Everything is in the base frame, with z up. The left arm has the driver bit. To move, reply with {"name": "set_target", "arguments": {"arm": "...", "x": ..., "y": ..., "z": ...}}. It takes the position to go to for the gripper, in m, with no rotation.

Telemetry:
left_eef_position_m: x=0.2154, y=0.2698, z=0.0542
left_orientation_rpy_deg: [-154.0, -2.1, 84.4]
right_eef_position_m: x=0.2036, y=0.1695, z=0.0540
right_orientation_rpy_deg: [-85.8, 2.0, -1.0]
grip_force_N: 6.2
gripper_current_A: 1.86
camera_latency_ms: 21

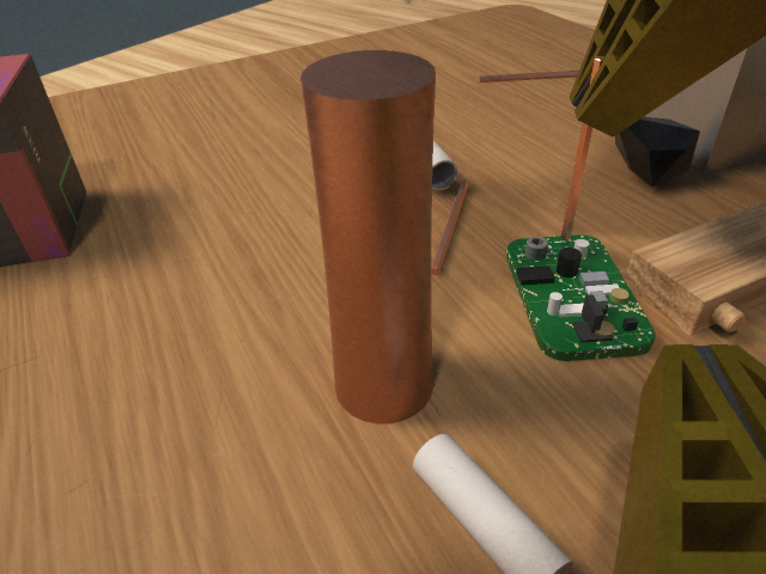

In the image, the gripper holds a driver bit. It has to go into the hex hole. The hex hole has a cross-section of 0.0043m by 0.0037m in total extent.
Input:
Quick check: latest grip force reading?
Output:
6.2 N
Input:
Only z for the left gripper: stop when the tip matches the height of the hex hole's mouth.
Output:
{"name": "set_target", "arguments": {"arm": "left", "x": 0.2154, "y": 0.2698, "z": 0.0540}}
